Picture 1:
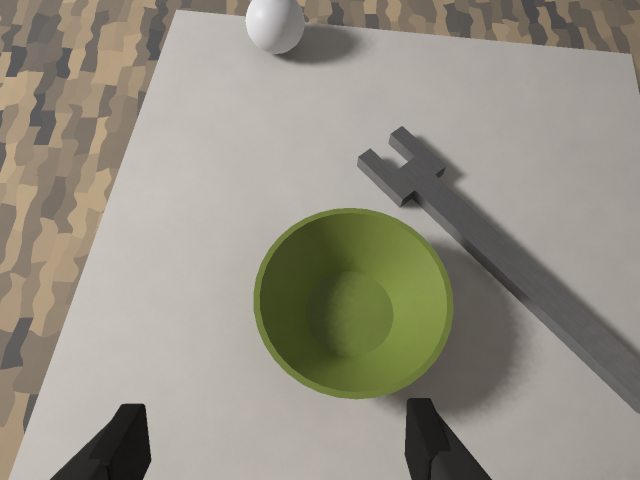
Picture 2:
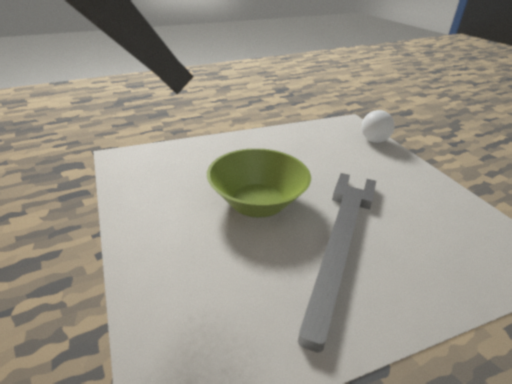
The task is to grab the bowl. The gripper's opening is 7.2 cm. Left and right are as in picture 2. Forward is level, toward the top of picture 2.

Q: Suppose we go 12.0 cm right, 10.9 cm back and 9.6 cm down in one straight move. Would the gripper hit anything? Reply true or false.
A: false
